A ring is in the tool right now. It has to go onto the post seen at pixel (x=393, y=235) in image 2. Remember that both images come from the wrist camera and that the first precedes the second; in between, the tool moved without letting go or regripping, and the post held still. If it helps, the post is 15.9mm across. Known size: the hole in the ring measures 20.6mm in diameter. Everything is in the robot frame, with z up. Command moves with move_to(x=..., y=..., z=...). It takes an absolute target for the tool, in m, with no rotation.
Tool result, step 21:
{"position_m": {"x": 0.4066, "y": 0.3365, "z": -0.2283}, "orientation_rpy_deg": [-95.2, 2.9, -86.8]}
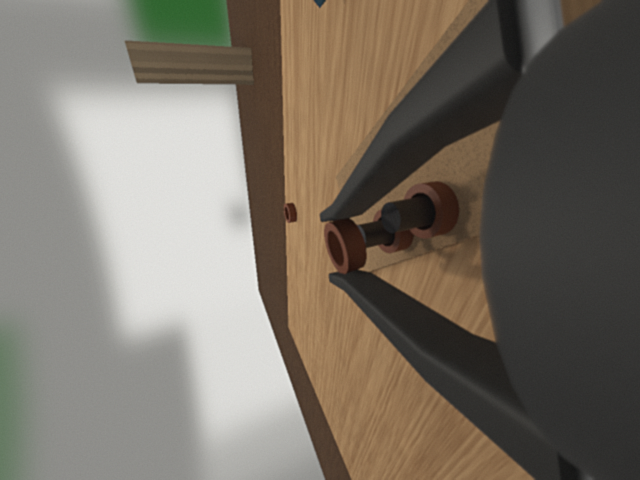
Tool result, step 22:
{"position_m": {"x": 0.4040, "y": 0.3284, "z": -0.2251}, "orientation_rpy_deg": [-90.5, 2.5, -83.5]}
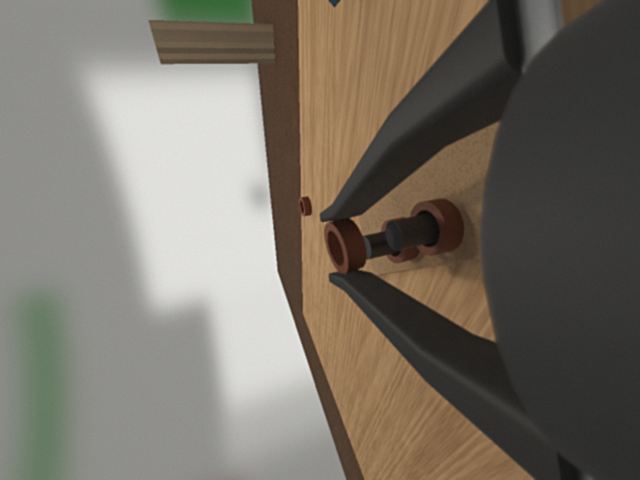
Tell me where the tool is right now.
{"x": 0.4040, "y": 0.3284, "z": -0.2251}
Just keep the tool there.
move_to(x=0.4040, y=0.3284, z=-0.2251)
